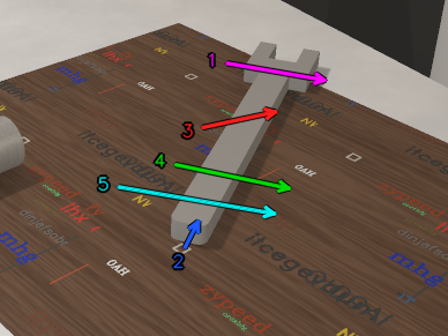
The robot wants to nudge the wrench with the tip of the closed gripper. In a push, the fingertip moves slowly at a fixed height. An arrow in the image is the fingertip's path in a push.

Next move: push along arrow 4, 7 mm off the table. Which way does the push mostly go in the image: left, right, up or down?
right

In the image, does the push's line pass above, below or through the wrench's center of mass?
Below it

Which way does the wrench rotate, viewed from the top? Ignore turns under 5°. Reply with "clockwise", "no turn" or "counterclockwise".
counterclockwise
